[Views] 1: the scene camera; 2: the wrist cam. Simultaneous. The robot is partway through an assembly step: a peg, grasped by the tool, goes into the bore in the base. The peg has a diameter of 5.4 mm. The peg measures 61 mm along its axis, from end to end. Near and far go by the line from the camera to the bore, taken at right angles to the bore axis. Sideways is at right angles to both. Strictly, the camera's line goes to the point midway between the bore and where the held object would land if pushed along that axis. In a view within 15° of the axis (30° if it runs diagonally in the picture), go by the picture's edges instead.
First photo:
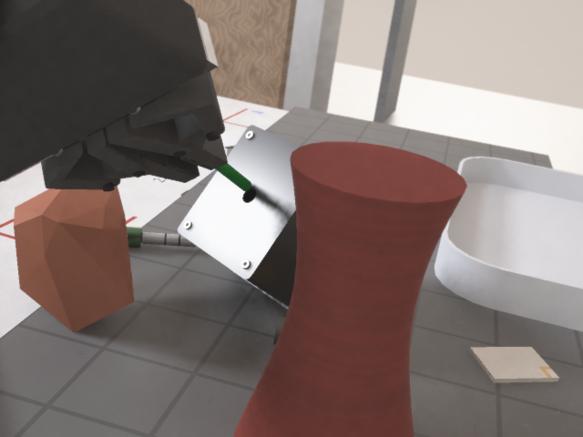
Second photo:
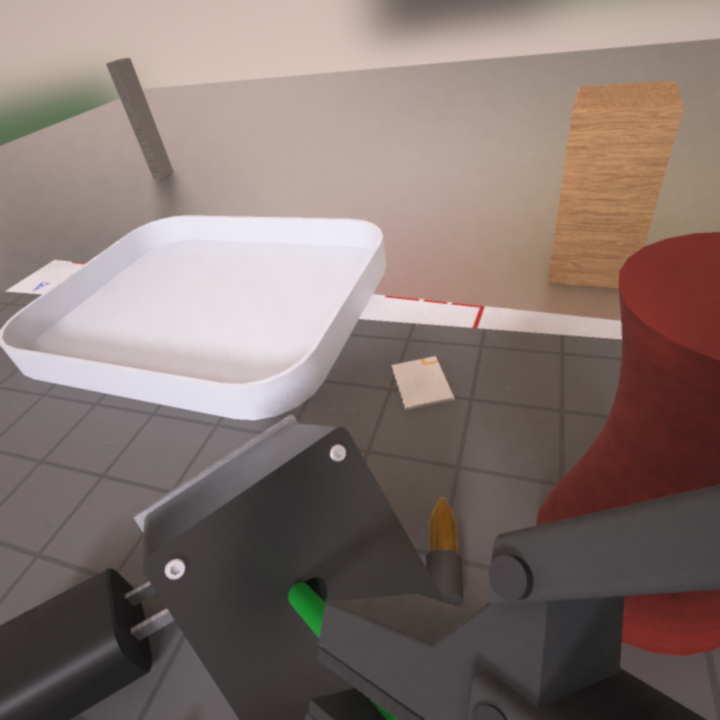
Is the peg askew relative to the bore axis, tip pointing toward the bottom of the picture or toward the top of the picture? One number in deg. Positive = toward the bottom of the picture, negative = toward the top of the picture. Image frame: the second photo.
0
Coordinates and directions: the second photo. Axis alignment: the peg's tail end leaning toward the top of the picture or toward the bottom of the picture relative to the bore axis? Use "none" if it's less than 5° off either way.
none
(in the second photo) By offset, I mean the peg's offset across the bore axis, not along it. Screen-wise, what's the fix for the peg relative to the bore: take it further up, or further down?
Take it further down on the screen.
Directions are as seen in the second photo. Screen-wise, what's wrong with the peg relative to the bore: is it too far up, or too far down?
It's too far up on the screen.
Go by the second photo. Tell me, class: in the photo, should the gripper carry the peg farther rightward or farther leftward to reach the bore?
It should carry it farther rightward.
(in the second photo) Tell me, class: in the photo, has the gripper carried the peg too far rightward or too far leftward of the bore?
It has carried it too far leftward.
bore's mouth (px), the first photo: (249, 195)
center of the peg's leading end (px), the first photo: (247, 186)
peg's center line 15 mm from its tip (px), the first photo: (228, 171)
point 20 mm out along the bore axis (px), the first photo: (223, 174)
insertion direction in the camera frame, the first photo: [0.51, 0.43, 0.75]
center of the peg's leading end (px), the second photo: (299, 594)
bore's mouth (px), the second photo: (314, 593)
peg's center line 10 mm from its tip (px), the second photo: (313, 610)
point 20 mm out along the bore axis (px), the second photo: (345, 627)
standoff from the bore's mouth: 0.0014 m
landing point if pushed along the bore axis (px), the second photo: (297, 592)
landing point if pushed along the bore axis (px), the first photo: (248, 187)
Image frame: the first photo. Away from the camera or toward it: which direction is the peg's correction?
Toward the camera.
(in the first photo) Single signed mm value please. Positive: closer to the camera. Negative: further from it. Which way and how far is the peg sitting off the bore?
-3.5
